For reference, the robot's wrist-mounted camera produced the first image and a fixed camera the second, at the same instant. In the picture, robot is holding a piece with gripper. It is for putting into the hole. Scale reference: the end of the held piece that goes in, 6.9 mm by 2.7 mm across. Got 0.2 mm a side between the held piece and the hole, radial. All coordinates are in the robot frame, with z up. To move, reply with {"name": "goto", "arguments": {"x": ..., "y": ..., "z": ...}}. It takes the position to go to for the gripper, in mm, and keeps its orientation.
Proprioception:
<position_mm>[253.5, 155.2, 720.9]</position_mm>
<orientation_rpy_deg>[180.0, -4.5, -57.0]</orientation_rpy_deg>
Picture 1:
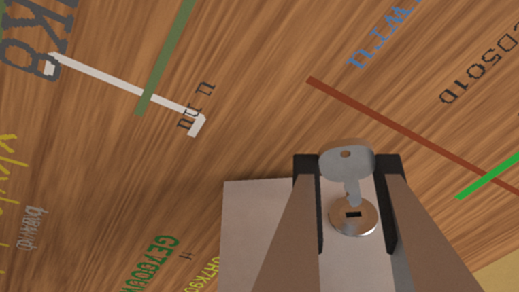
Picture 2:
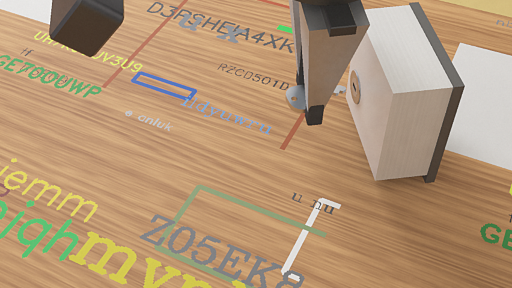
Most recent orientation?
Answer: [180.0, -4.5, -57.0]

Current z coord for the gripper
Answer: 720.9
